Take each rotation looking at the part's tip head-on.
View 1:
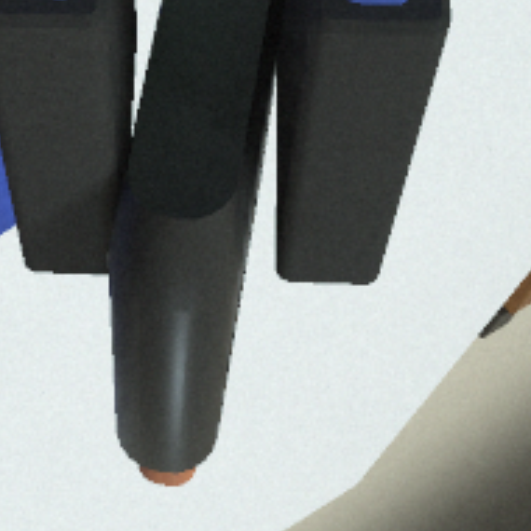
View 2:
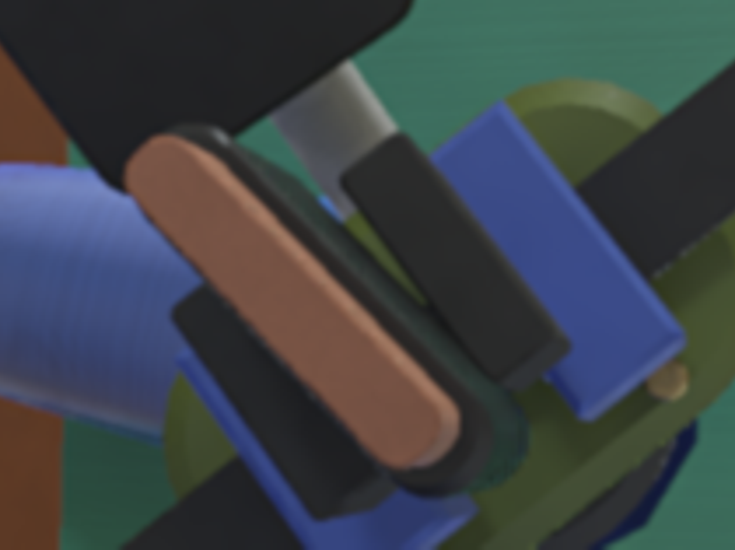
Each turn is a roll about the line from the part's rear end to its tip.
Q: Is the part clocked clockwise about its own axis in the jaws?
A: No
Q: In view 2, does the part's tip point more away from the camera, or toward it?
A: Toward
